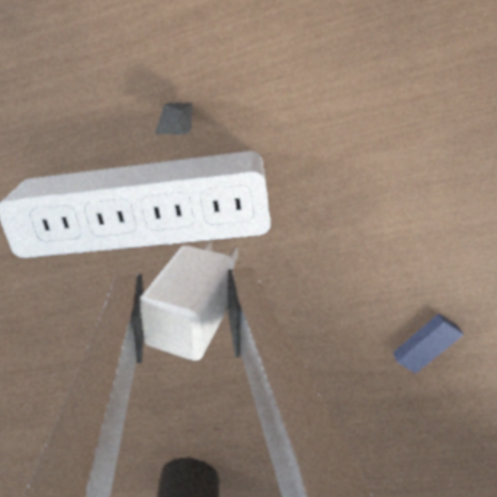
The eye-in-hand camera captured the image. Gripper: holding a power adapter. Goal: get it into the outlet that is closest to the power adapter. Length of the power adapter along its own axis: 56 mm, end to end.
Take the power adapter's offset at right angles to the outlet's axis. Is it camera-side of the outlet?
Yes.
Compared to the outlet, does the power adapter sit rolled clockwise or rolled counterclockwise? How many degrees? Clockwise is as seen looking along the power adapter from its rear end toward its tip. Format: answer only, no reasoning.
Clockwise, 8 deg
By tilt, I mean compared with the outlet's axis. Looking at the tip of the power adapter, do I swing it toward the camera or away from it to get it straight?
Away
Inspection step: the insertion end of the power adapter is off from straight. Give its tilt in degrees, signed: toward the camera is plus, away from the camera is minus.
4°
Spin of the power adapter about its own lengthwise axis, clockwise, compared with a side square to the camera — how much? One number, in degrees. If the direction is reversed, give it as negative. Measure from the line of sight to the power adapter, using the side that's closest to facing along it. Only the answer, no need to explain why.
-28
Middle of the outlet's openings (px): (227, 205)
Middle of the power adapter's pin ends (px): (223, 248)
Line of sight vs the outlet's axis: 27 deg
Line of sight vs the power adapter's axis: 40 deg
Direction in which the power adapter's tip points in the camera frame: [0.41, -0.42, 0.81]
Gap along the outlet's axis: 55.0 mm
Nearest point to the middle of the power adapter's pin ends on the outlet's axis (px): (223, 259)
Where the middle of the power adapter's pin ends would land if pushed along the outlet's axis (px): (226, 196)
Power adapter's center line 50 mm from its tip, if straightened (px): (218, 324)
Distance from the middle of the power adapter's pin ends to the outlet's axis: 5.9 mm
